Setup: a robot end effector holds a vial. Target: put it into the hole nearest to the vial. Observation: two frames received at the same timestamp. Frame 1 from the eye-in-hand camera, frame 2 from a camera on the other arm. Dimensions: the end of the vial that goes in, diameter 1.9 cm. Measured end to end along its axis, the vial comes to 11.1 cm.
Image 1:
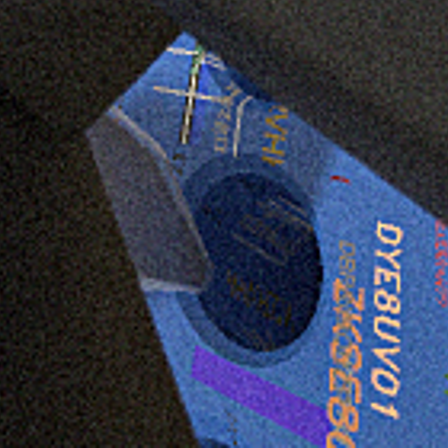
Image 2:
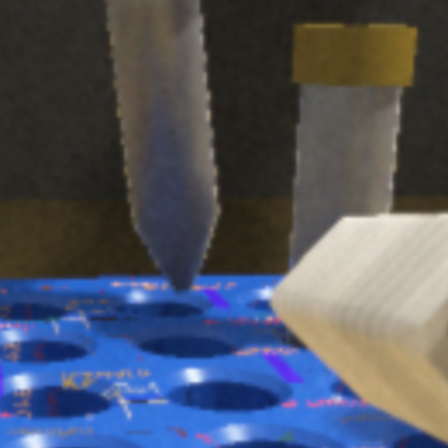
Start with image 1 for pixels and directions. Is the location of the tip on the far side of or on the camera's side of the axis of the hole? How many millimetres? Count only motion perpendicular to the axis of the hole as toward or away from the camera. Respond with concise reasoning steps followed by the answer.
Image 1: tip at [198, 272], hole at [241, 250]
Image 2: tip at [183, 291], hole at [159, 303]
Let g be the gap along the axis, d the offset away from image 1's camera, and s the offset downward in image 1
s ≈ 5.1 mm
In image 1 it looks 4.3 mm out along the axis: 0.59 g + 0.81 d - 0.03 s = 4.3
In image 2 it looks 2.9 mm out along the axis: 0.97 g - 0.25 d + 0.02 s = 2.9
Solving: g = 3.6 mm, d = 2.9 mm
Answer: Far side, 2.9 mm
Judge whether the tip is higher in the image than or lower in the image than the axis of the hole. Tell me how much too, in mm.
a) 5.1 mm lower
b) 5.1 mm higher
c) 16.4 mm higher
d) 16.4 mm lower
a
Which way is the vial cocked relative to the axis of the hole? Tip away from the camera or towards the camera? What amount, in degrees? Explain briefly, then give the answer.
If it were straight, the vial would be seen about 38° from end-on
It's seen about 42° from end-on
Its rear end leans 42 - 38 = 4° away from the camera, so its tip points towards the camera
Answer: Towards, 4°
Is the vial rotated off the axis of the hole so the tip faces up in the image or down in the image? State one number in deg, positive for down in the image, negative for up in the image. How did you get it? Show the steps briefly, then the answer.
Tip at [198, 272]
10 mm back along its center line: [150, 232]
If it were straight, that would be at [150, 245]
The difference has a component of 11.7 px up in the image
At about 8.5 px/mm, that's 11.7 / 8.5 = 1.4 mm
Its rear end leans asin(1.4 / 10) = 8° that way, so its tip points down in the image
Answer: 8
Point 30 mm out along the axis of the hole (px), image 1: [94, 164]
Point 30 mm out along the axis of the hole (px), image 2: [163, 171]
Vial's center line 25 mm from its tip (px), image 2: [171, 181]
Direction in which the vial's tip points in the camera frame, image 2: [0.12, 0.92, 0.37]
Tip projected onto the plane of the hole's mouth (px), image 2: [182, 306]
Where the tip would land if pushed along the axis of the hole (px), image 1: [214, 281]
